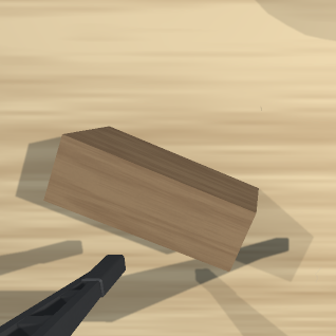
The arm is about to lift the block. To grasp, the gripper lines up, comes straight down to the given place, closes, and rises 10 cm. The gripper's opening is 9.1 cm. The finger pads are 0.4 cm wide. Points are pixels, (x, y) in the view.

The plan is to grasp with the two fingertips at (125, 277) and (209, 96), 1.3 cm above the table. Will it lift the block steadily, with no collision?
Yes.
